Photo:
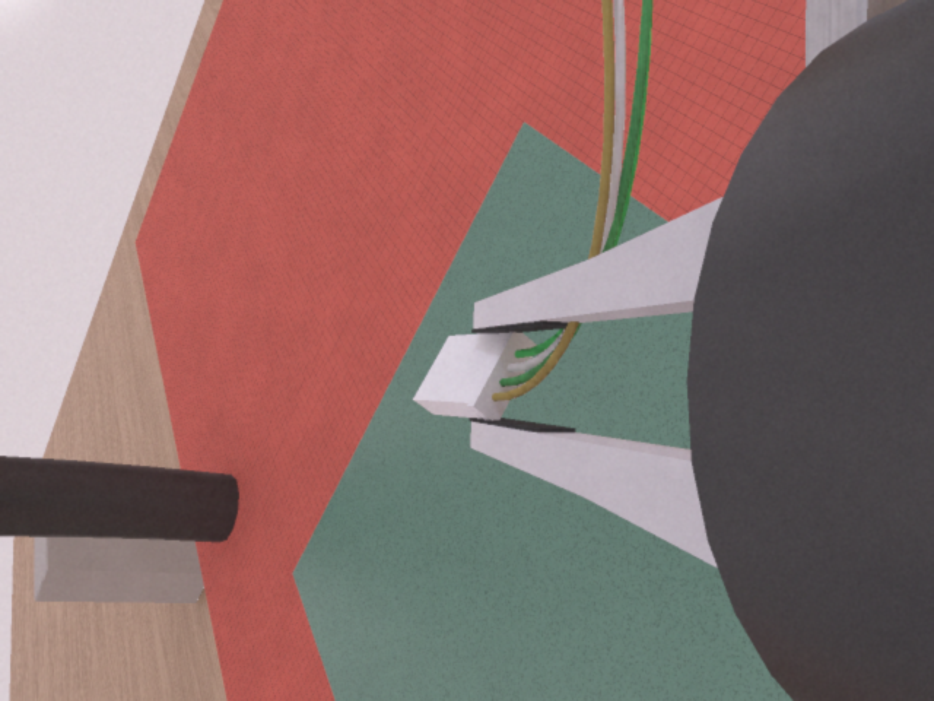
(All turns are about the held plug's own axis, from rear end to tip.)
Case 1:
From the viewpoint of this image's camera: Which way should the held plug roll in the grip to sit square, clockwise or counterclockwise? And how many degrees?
counterclockwise, 31.9°
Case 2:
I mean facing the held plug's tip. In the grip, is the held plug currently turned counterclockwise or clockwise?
counterclockwise
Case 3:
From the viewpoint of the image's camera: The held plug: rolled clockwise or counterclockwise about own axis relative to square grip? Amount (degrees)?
clockwise, 31.9°
